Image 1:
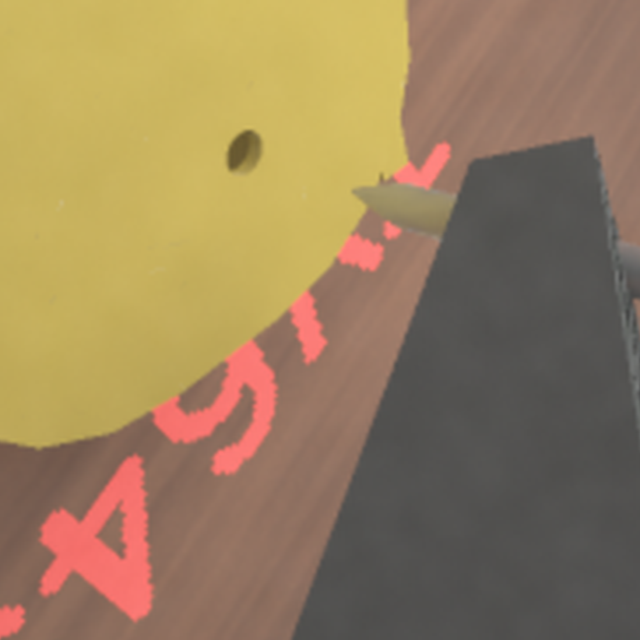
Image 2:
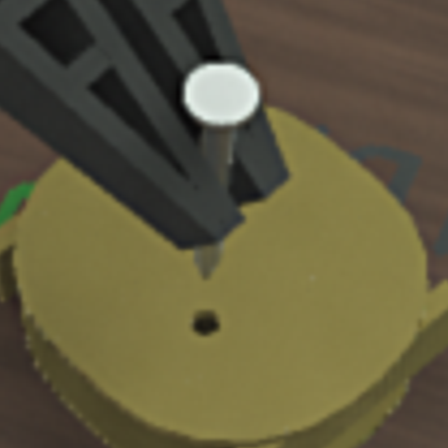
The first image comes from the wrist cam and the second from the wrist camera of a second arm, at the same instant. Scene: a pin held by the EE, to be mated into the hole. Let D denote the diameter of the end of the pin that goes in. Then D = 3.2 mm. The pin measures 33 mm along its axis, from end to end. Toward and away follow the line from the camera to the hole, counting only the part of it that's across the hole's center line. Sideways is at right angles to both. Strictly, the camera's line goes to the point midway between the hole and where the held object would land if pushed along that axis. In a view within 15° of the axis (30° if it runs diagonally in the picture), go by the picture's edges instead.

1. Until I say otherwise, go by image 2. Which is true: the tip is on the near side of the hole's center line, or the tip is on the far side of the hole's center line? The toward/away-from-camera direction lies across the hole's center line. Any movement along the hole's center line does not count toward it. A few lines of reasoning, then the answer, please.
Image 2: tip at (205, 278), hole at (205, 322)
Image 1: tip at (353, 191), hole at (244, 153)
Let g be the gap along the axis, d the offset away from image 2's camera, and s the offset to the right in image 2
s ≈ 0.1 mm
In image 2 it looks 4.8 mm out along the axis: 0.54 g + 0.84 d = 4.8
In image 1 it looks 8.5 mm out along the axis: 0.68 g - 0.73 d - 0.03 s = 8.5
Solving: g = 11.0 mm, d = -1.4 mm
Answer: Near side
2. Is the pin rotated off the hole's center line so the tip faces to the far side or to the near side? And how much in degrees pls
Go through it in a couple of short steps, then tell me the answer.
If it were straight, the pin would be seen about 34° from end-on
It's seen about 32° from end-on
Its tail end leans 34 - 32 = 2° to the near side, so its tip points to the far side
Answer: 2 deg to the far side
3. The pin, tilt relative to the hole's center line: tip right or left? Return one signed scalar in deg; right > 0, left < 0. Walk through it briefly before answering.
Tip at (205, 278)
30 mm back along its center line: (219, 114)
If it were straight, that would be at (203, 102)
The difference has a component of 15.9 px right
At about 10.4 px/mm, that's 15.9 / 10.4 = 1.5 mm
Its tail end leans asin(1.5 / 30) = 3° that way, so its tip points left
Answer: -3
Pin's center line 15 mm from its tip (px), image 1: (513, 236)
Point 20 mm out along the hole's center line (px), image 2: (203, 219)
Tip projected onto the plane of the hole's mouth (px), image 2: (206, 332)
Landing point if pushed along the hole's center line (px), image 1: (257, 155)
